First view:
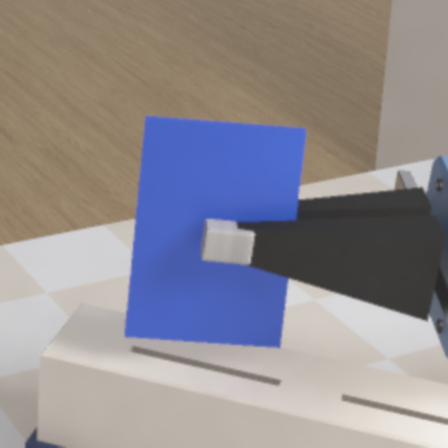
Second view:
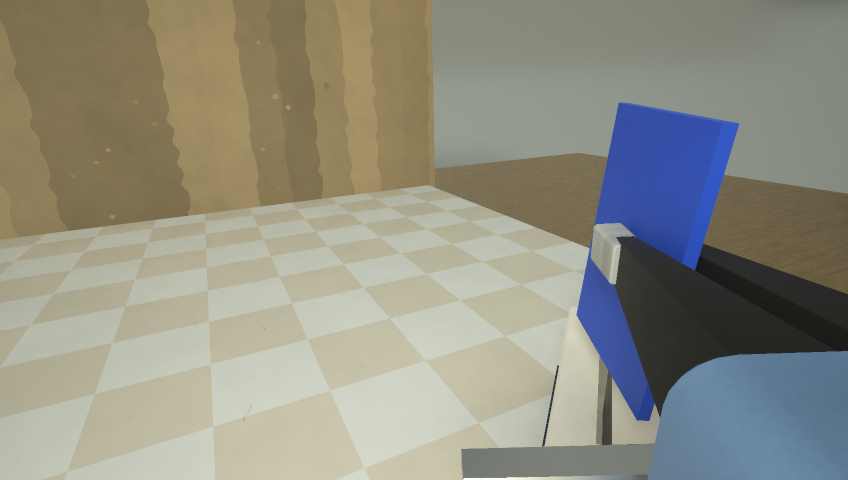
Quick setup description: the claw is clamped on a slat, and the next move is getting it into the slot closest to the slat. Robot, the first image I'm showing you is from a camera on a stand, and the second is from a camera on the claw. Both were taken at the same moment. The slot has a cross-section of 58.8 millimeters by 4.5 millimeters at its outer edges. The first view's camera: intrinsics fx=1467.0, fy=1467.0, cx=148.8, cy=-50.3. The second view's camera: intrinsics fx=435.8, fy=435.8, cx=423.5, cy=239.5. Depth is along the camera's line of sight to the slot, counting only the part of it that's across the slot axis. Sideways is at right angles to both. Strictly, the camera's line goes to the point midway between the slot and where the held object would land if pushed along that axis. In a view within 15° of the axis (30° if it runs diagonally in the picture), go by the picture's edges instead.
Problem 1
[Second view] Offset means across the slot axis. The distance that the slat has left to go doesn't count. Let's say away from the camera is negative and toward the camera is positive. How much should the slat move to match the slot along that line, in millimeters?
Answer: +1.0 mm
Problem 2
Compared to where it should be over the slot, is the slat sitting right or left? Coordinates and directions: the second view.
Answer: left
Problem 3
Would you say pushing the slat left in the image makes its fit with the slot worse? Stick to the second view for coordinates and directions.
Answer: Yes
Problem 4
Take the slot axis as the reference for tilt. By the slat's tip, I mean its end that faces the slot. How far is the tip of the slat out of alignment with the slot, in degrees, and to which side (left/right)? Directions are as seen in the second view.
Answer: 5 degrees, left
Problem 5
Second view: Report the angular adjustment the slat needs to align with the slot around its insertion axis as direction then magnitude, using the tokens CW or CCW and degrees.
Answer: CW 21
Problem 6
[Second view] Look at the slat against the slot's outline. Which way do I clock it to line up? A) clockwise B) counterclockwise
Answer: A
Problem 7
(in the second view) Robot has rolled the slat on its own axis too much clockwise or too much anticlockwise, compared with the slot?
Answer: anticlockwise
